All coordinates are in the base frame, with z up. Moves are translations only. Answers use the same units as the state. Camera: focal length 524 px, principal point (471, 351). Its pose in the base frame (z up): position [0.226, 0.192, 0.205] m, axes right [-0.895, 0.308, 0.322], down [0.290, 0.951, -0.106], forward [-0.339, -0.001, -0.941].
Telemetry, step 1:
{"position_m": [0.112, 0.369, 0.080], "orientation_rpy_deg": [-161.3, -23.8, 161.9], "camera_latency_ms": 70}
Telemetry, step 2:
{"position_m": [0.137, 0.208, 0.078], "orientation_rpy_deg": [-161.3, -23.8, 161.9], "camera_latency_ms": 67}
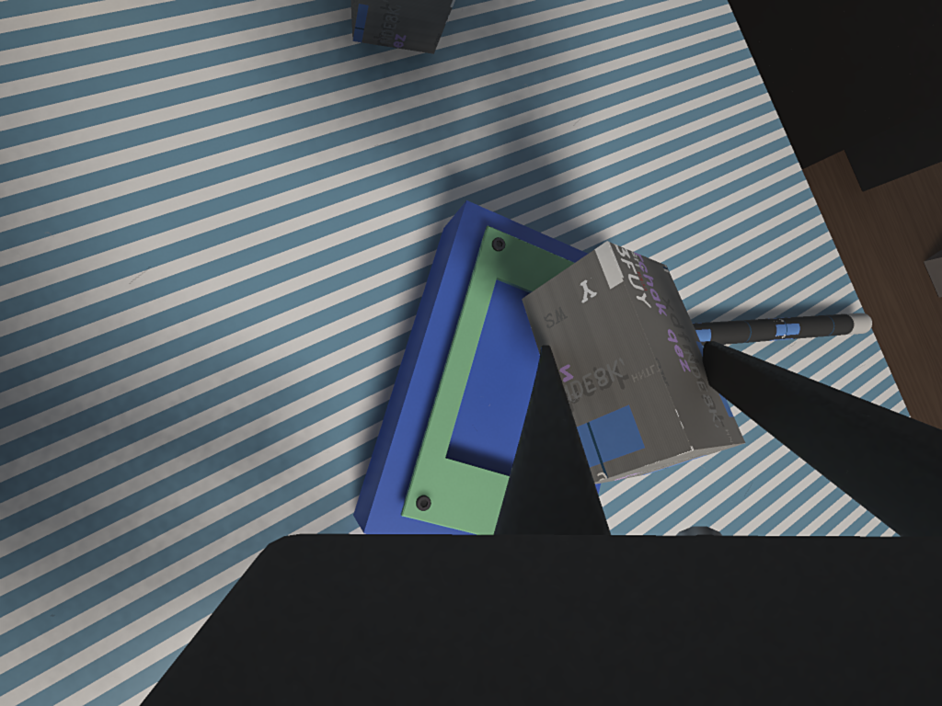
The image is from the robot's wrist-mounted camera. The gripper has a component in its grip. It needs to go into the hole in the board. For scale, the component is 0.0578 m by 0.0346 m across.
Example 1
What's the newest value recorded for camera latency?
67 ms
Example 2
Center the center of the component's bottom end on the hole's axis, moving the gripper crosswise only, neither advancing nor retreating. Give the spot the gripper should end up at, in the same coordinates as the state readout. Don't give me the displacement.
[0.144, 0.203, 0.078]
